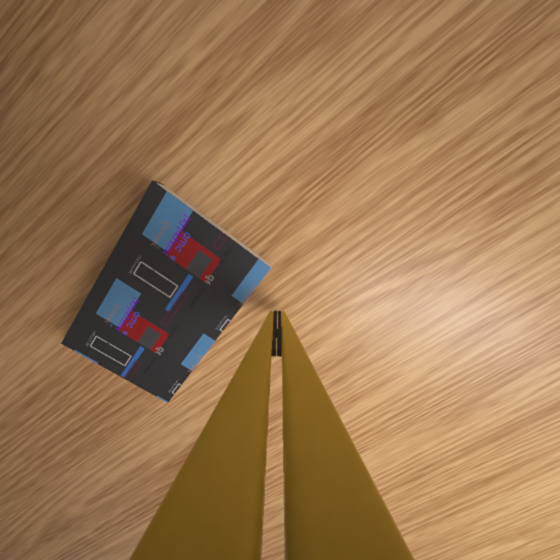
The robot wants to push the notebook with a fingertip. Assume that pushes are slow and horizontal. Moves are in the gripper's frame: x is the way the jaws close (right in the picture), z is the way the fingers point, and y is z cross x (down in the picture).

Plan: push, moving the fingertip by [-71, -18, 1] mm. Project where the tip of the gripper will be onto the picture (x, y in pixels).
[170, 286]

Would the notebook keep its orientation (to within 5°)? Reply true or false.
false

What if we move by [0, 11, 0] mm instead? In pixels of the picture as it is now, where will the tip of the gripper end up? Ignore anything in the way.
[277, 327]

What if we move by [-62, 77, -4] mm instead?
[195, 402]

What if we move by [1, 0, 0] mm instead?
[278, 313]

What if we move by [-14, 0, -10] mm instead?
[255, 320]
